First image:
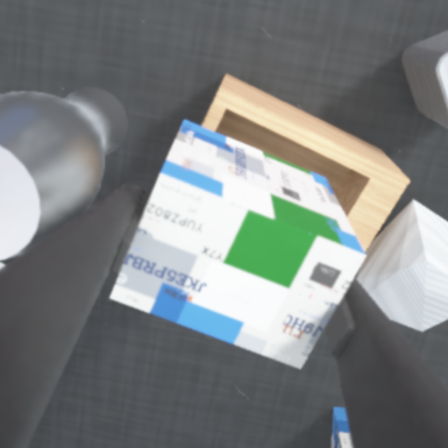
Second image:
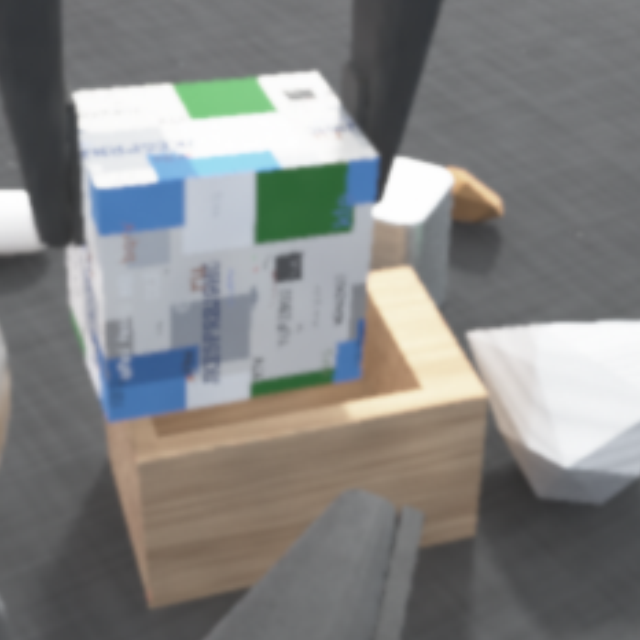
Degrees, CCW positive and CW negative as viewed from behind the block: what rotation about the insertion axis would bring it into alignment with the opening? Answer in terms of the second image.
-3°
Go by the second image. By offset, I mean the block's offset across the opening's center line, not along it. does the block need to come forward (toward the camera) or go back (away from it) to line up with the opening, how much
back, 7.4 mm
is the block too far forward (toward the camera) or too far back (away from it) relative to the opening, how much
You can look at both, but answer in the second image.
too far forward, 7.4 mm
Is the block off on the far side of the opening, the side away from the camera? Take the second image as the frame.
No
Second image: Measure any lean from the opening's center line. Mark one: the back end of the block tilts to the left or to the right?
right
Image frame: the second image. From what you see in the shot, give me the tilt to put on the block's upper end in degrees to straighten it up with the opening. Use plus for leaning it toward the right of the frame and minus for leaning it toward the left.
-2°
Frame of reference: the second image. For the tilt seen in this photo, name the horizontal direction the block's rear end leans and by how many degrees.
Right, 2°
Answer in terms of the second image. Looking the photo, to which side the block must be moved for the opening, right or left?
Right
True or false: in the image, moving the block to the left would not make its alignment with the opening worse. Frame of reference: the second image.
False
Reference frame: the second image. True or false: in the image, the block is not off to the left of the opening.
False
